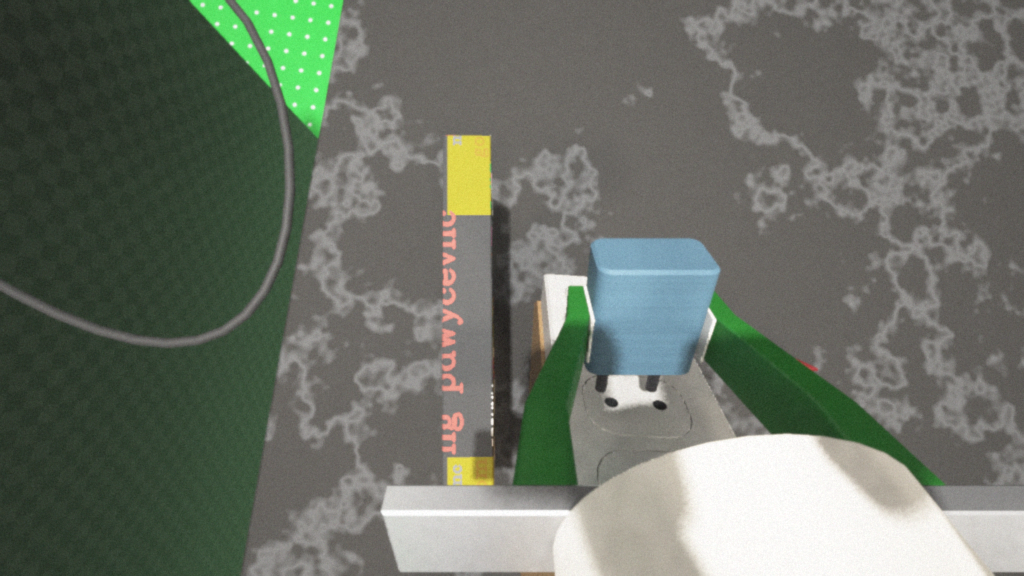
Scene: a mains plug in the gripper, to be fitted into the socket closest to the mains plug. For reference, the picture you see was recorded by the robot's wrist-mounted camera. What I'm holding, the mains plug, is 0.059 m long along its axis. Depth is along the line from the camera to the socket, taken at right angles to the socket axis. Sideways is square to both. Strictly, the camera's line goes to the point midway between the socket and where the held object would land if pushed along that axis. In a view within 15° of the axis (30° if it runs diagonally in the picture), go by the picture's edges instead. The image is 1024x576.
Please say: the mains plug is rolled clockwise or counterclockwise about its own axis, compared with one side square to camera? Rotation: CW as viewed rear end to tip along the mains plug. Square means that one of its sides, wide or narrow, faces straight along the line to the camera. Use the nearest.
counterclockwise
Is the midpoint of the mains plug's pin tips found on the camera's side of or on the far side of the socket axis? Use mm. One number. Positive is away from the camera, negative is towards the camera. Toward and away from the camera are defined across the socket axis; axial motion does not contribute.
-3
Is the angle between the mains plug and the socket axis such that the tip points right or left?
right
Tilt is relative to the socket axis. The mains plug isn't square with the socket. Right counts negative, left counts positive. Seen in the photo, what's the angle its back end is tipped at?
2°
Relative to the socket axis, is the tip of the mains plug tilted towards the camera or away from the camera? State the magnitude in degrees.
5° away
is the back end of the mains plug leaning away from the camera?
no
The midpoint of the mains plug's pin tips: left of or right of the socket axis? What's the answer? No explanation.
left
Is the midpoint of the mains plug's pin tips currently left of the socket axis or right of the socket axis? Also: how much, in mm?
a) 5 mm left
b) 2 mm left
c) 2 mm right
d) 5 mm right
a
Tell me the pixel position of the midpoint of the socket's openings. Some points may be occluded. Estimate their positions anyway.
(635, 403)
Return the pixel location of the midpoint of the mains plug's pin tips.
(625, 389)
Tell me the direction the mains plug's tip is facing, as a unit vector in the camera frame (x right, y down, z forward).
[0.00, 0.83, 0.56]
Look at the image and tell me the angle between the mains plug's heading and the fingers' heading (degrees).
90
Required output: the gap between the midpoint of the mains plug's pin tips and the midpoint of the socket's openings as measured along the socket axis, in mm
8
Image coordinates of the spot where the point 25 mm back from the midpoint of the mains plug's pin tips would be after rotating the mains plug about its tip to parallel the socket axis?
(639, 336)
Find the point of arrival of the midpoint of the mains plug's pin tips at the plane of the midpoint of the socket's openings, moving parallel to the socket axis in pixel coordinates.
(621, 403)
